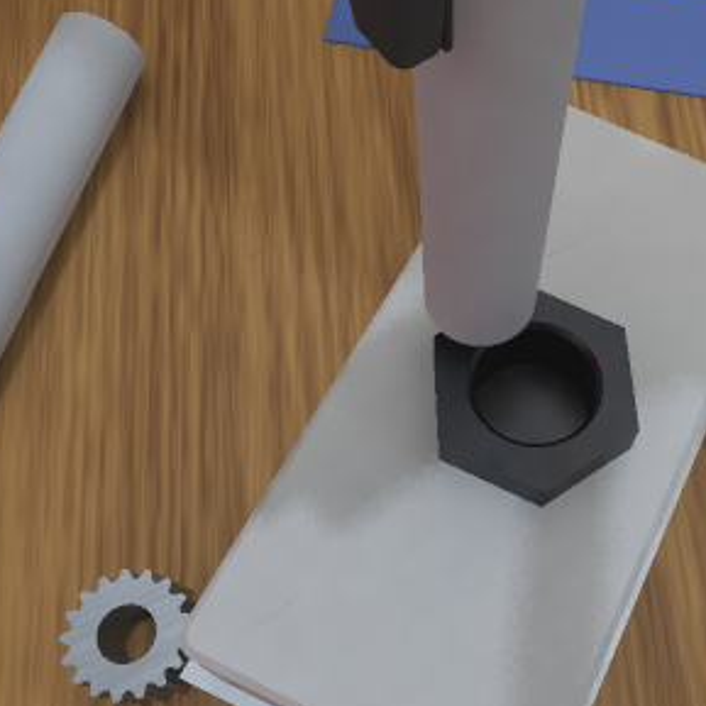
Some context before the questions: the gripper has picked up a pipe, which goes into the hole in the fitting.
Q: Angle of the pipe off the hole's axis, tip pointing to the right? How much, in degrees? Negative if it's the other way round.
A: 0
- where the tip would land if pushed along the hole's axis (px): (479, 310)
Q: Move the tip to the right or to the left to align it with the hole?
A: right
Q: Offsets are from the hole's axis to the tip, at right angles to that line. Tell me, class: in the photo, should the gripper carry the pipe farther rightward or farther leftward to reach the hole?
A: It should carry it farther rightward.
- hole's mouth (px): (535, 382)
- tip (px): (480, 296)
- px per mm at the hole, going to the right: 5.3
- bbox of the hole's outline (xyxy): [471, 326, 597, 441]
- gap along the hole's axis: 5.7 mm
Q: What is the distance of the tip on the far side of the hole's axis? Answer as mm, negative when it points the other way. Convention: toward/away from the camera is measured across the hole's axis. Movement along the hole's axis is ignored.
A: 13.9
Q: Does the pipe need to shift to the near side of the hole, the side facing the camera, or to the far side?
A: near
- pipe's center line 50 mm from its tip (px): (490, 125)
